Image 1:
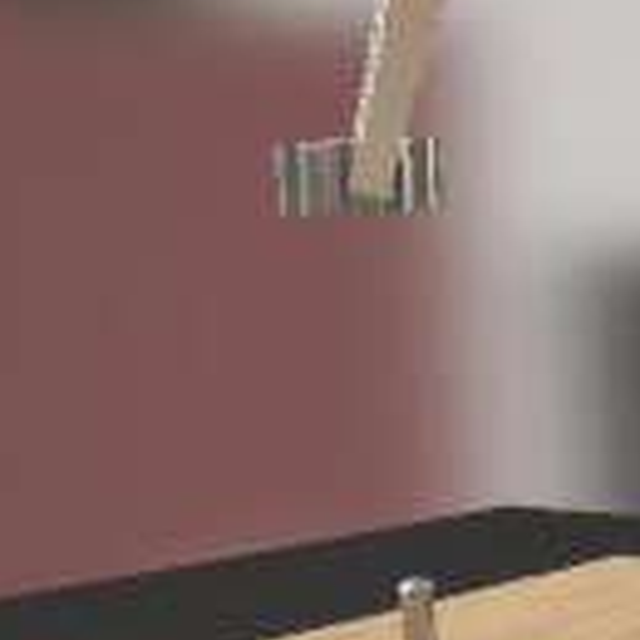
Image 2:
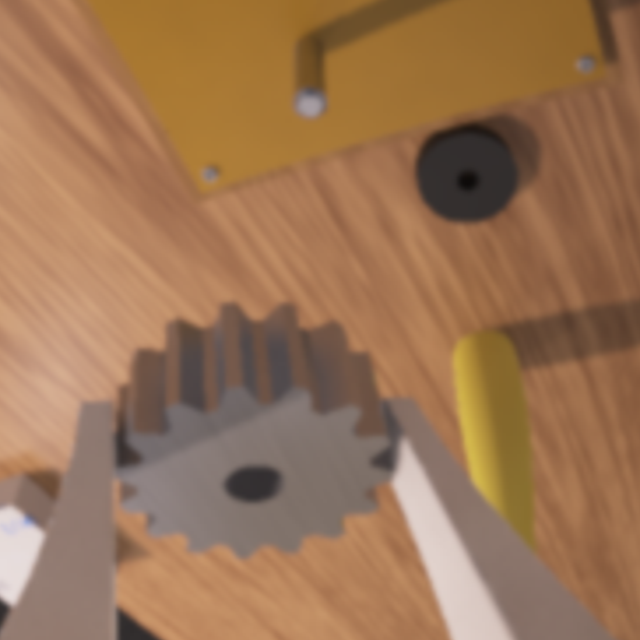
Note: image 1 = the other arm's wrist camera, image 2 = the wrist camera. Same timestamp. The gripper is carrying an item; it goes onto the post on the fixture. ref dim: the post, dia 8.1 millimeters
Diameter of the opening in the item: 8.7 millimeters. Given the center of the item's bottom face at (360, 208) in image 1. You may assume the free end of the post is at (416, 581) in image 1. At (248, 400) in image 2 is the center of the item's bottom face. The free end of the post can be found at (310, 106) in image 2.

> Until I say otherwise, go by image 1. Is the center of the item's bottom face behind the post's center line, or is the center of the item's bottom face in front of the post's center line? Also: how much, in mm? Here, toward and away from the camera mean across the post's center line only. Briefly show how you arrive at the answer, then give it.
Image 1: leading end at (360, 208), post at (416, 581)
Image 2: leading end at (248, 400), post at (310, 106)
Let g be the gap along the axis, d the offset away from image 1's camera, and s the offset to the right in image 1
s ≈ -7.8 mm
In image 1 it looks 88.2 mm out along the axis: 0.98 g + 0.19 d = 88.2
In image 2 it looks -8.8 mm across the axis (right is positive): -0.99 d + 0.16 s = -8.8
Solving: g = 88.5 mm, d = 7.6 mm
Answer: Behind, 7.6 mm

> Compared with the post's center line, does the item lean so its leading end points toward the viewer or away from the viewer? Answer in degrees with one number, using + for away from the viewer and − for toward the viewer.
8
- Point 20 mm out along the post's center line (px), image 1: (410, 497)
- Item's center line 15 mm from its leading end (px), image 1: (357, 145)
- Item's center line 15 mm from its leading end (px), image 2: (254, 479)
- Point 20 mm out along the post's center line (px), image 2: (311, 146)
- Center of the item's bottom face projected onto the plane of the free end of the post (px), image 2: (273, 130)
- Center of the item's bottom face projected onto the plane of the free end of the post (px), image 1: (382, 577)

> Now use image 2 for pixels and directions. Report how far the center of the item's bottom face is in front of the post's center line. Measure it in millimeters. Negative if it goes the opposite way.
-7.0

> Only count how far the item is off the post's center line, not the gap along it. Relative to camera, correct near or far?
Near
